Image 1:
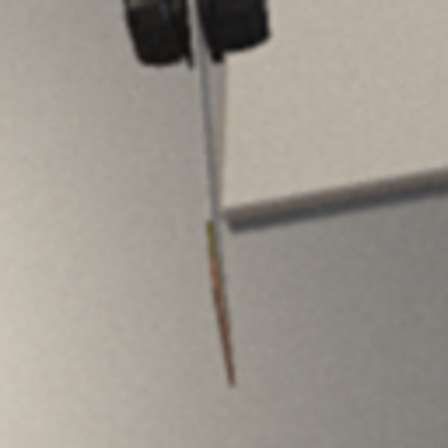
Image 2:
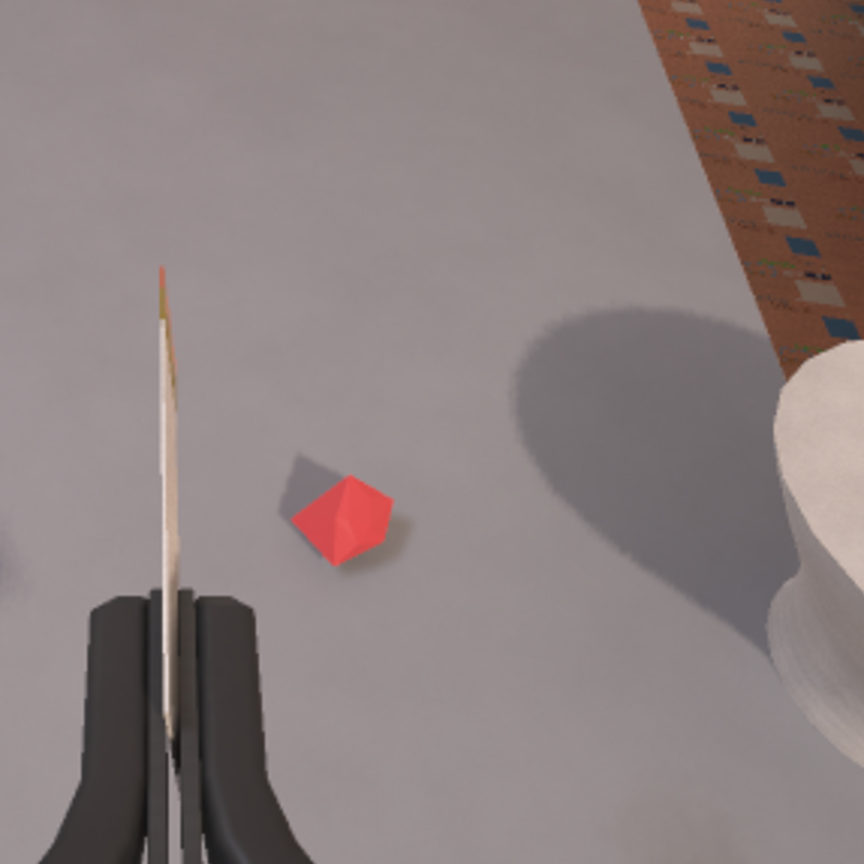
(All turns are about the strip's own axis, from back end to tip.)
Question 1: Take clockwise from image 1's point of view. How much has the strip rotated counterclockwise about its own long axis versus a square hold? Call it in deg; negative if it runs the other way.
-5

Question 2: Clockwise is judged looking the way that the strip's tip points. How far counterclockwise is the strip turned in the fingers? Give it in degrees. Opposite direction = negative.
5
